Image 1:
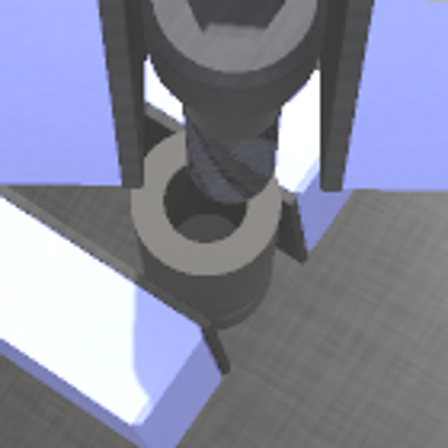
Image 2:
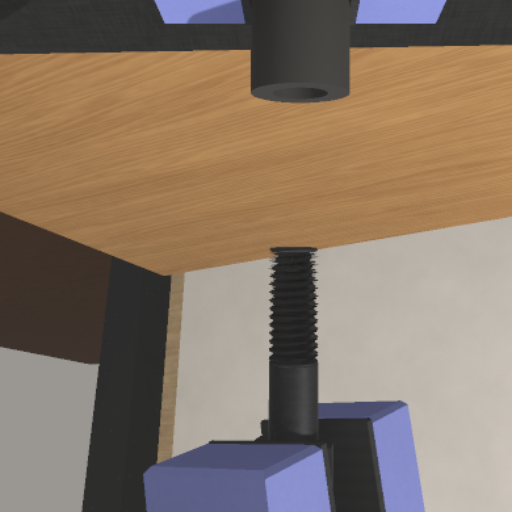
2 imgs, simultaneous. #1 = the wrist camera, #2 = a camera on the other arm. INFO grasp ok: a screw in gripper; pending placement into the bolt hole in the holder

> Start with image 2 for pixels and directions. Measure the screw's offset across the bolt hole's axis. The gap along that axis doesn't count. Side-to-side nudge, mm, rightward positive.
1.1 mm
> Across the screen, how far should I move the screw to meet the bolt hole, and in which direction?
1.1 mm to the right
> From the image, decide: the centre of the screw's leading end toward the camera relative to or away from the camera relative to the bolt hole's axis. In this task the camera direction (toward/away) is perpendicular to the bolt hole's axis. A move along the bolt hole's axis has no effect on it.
away
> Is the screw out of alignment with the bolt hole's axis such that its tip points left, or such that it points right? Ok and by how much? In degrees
0 degrees
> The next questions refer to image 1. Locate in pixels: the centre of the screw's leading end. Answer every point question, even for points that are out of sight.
(231, 161)
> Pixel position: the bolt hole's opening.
(205, 201)
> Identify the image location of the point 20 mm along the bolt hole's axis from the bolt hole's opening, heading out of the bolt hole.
(203, 141)
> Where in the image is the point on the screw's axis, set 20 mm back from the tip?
(232, 83)
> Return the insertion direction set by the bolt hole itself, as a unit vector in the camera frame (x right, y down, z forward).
[-0.02, 0.06, 1.00]
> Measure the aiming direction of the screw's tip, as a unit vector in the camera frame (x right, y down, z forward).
[-0.02, 0.06, 1.00]
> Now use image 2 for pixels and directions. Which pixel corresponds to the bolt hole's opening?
(300, 93)
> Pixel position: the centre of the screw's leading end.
(293, 247)
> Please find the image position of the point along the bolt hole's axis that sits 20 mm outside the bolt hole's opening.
(300, 221)
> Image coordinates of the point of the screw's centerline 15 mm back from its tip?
(293, 343)
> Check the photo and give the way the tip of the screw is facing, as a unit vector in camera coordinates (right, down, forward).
[0.00, -1.00, 0.07]
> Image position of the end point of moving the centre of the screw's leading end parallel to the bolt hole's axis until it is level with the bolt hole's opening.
(293, 98)
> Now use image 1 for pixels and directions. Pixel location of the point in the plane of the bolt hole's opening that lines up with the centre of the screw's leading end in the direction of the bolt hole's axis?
(229, 230)
